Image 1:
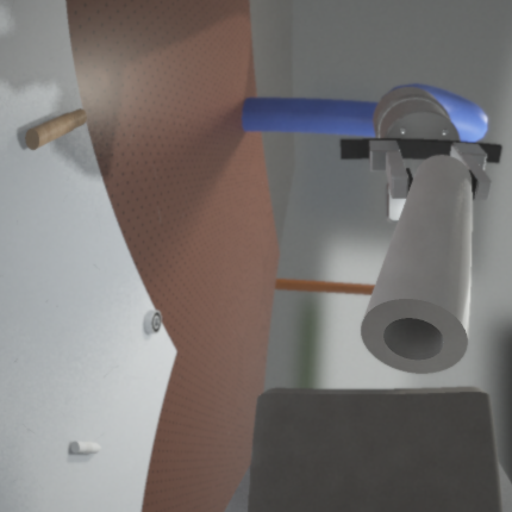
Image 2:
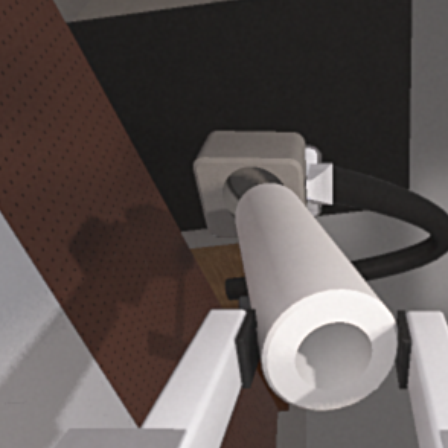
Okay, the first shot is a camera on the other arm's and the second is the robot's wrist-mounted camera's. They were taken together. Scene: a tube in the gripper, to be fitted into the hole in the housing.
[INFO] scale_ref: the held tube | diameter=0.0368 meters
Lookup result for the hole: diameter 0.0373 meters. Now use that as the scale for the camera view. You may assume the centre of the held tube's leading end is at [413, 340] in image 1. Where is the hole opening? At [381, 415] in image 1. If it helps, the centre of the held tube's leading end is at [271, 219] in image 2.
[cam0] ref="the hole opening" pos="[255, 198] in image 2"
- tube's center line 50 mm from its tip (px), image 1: [429, 256]
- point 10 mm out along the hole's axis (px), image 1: [380, 384]
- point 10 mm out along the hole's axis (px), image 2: [253, 207]
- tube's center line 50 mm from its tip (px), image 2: [285, 249]
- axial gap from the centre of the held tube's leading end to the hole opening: 26.4 mm
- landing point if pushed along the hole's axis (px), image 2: [275, 196]
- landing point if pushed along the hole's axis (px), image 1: [418, 416]
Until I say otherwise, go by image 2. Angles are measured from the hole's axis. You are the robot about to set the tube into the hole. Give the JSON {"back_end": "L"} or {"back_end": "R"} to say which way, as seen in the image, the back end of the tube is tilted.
{"back_end": "R"}
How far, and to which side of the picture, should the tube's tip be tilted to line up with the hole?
8° to the right
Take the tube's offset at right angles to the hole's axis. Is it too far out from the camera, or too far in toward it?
Too far in toward the camera, 5.1 mm.
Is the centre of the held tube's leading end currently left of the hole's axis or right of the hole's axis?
right
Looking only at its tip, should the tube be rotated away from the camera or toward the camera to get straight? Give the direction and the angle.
Toward the camera, 18°
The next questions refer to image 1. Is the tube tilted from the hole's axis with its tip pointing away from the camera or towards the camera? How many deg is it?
towards, 16 degrees
